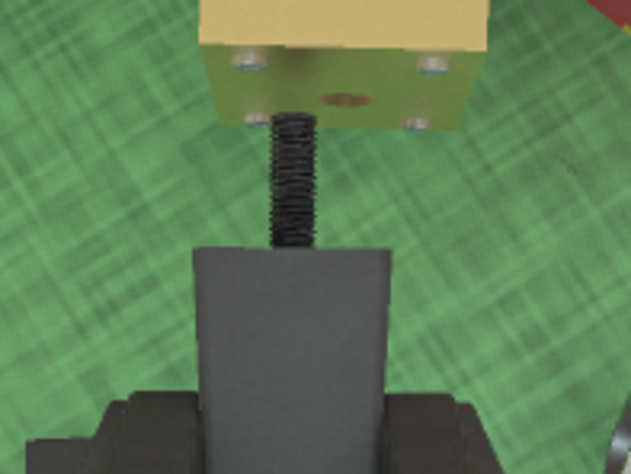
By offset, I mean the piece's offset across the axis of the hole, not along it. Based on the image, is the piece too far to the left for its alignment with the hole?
Yes
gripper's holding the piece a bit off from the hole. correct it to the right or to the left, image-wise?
to the right
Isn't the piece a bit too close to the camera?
Yes
